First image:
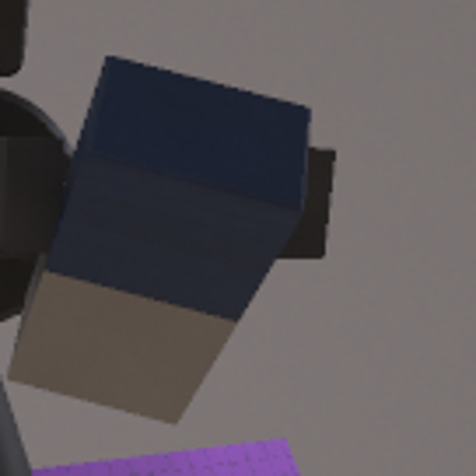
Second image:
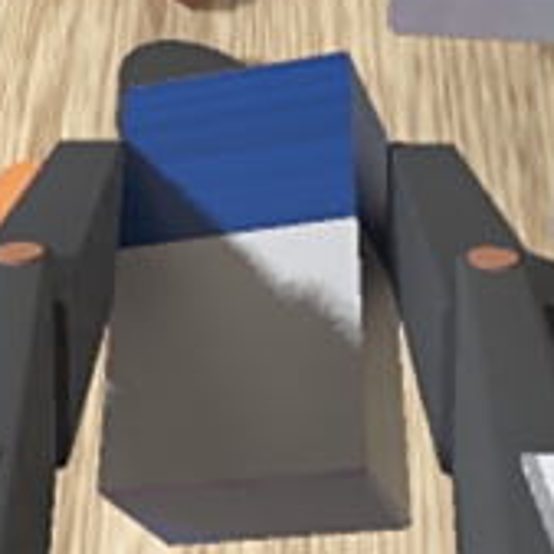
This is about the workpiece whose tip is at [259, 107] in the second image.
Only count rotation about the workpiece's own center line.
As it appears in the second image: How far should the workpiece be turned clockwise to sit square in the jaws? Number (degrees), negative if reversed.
18

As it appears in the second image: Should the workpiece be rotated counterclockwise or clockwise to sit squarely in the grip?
Clockwise

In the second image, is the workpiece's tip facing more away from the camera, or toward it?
Away

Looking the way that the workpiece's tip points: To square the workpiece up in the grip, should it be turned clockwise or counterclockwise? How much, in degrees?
Clockwise, 18 degrees
